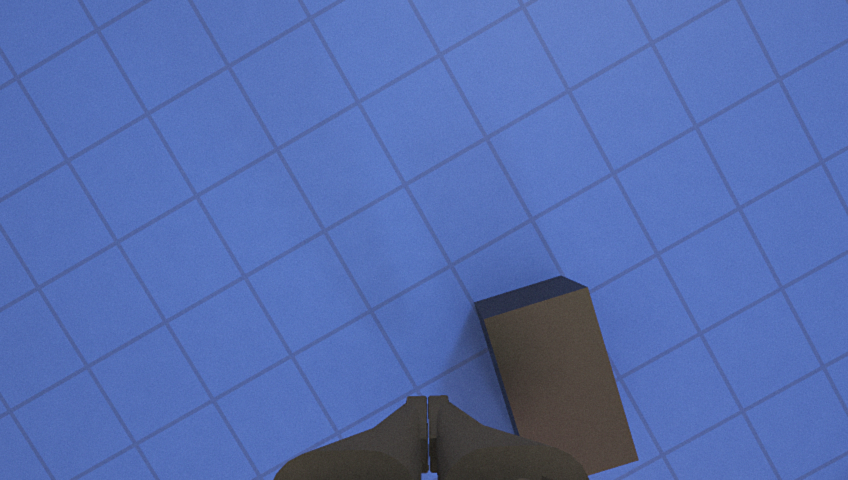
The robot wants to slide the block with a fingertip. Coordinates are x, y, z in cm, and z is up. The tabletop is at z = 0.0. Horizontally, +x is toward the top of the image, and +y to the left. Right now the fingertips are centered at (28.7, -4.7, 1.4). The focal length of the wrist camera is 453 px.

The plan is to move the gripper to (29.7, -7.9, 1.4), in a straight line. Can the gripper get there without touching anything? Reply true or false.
false

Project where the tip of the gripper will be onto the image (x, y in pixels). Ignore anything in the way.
(525, 382)

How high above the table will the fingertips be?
1.4 cm

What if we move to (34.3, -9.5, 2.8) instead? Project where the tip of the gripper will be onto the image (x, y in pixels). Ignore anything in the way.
(594, 243)

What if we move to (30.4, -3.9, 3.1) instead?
(399, 379)

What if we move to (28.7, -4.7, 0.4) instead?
(427, 398)
